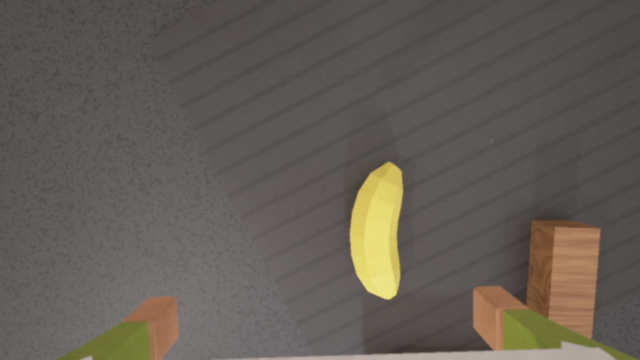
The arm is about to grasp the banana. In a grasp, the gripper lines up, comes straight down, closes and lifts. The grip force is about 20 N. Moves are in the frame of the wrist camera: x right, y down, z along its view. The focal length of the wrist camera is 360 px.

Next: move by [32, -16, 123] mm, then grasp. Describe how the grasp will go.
It's held firmly, and lifts cleanly.
